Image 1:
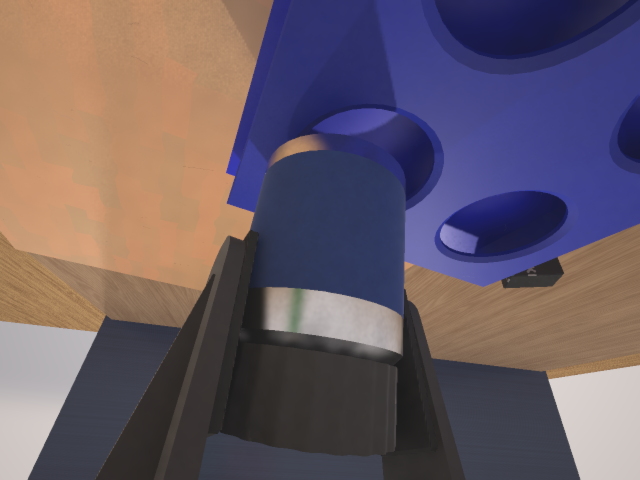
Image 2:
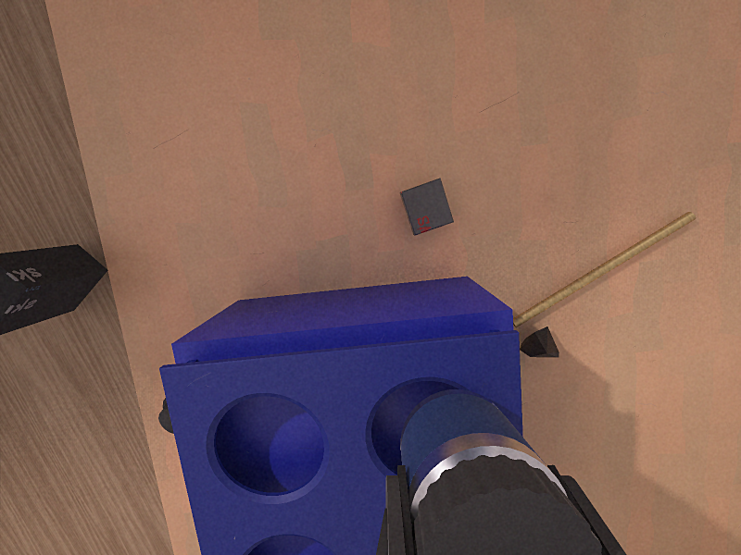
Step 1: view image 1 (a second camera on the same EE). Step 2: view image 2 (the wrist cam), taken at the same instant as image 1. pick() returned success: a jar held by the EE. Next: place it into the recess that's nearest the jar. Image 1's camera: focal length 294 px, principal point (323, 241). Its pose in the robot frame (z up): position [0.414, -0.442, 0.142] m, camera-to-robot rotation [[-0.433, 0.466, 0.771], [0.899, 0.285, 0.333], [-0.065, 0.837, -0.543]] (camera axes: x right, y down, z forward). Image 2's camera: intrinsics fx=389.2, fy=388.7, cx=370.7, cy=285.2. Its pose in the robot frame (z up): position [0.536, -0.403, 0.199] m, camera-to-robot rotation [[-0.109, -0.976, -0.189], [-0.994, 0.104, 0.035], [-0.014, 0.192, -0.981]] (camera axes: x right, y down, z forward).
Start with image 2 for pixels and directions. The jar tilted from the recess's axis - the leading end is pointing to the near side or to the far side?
Far side

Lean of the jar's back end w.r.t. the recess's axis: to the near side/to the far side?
Near side

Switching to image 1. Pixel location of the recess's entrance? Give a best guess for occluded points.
(362, 174)

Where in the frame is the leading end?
(335, 178)

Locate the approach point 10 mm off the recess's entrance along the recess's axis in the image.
(363, 203)

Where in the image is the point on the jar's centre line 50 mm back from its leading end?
(304, 401)

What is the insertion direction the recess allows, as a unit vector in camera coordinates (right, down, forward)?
[0.06, -0.84, 0.54]

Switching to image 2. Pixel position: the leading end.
(454, 441)

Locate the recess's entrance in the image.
(427, 435)

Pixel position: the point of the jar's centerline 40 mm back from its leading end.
(490, 524)

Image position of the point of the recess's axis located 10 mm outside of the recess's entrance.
(432, 454)

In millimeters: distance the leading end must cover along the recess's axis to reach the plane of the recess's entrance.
5 mm

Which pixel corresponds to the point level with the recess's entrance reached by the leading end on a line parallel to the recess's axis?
(451, 432)

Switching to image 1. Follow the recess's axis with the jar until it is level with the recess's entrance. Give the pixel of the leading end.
(336, 165)

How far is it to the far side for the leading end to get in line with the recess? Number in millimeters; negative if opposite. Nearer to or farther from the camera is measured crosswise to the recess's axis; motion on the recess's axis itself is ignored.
3

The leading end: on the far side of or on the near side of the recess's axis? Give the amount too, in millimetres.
Near side, 3 mm
